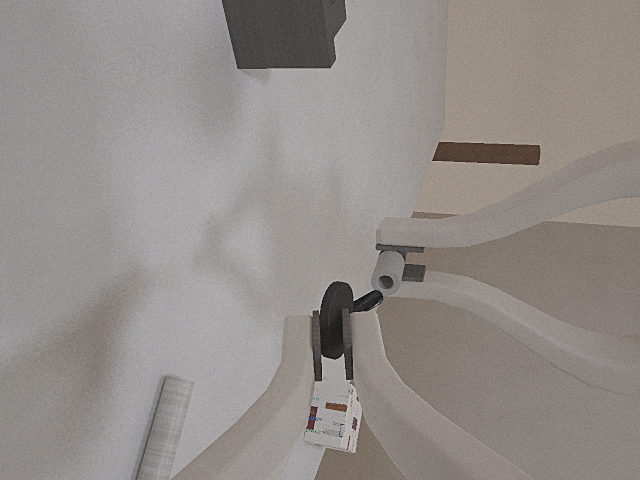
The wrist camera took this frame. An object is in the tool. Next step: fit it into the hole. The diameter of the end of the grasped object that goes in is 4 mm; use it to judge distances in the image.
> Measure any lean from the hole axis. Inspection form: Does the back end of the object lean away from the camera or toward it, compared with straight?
The back end leans 11° toward the camera.

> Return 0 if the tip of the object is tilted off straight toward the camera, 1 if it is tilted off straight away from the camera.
1

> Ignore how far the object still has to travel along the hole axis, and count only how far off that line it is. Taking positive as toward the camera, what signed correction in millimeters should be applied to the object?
-4 mm

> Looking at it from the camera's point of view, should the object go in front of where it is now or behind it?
behind

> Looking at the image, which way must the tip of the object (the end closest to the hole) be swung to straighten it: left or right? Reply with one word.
left

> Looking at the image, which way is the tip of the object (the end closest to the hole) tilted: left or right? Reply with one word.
right

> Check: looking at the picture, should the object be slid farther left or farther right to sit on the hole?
Farther right

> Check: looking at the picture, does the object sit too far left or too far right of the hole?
Too far left

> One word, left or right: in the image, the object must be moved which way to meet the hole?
right
